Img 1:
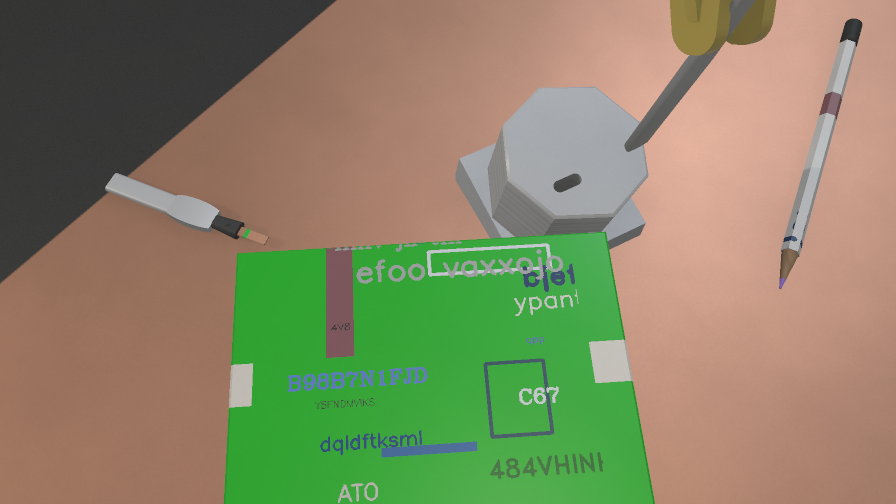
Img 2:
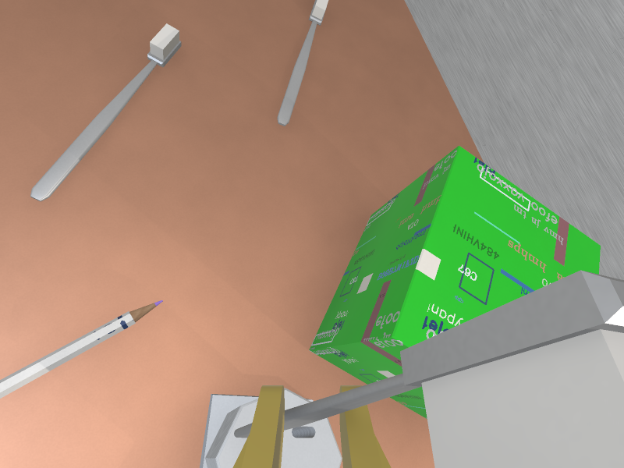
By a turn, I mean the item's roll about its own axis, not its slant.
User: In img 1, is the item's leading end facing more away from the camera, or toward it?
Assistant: Away

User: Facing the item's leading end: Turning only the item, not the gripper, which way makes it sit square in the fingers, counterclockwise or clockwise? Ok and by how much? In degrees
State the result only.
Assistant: 0 deg

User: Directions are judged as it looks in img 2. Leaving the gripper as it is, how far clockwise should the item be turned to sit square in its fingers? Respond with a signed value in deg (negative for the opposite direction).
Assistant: 0
